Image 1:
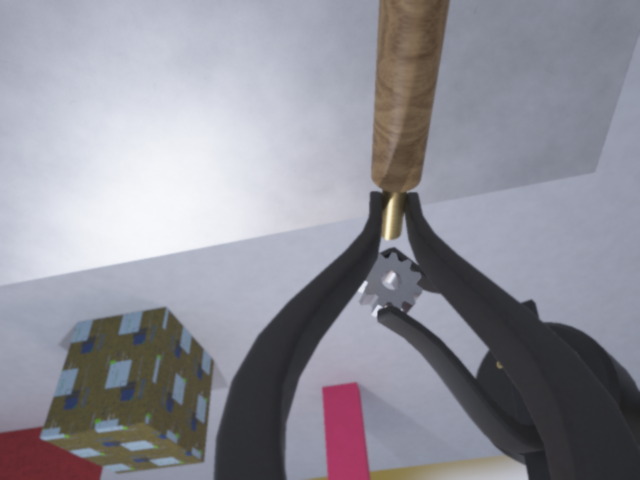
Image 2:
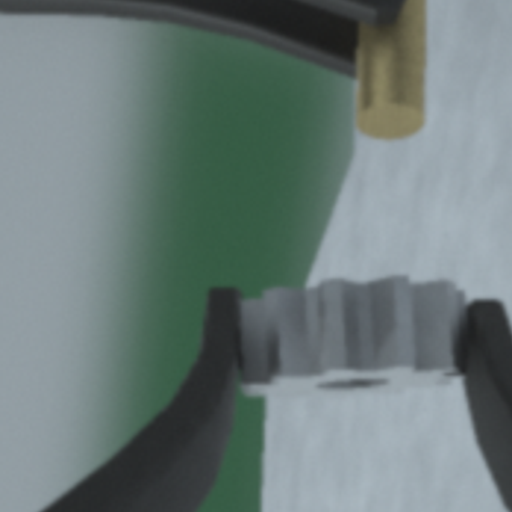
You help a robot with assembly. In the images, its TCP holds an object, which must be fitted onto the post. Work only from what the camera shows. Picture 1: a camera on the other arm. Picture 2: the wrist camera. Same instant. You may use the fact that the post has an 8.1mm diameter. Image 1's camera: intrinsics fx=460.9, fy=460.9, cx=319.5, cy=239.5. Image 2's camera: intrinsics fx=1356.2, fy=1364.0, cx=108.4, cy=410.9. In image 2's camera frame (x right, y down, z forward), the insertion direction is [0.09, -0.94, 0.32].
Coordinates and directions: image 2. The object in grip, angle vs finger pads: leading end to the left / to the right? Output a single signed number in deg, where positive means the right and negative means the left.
-6
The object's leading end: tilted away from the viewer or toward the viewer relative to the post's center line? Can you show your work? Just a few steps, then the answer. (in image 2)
If it were straight, the object would be seen about 66° from end-on
It's seen about 80° from end-on
Its tail end leans 80 - 66 = 14° away from the viewer, so its leading end points toward the viewer
Answer: Toward
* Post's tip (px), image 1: [390, 231]
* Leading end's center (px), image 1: [391, 279]
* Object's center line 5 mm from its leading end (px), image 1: [388, 285]
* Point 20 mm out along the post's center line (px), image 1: [386, 264]
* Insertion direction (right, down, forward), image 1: [-0.05, -0.64, -0.77]
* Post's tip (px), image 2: [390, 122]
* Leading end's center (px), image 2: [348, 299]
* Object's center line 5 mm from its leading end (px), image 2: [350, 344]
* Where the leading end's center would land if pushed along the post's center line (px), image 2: [354, 111]
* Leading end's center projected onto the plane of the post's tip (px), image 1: [396, 240]
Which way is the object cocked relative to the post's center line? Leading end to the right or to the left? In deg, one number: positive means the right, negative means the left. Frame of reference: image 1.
13
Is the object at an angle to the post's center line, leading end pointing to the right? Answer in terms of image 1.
Yes
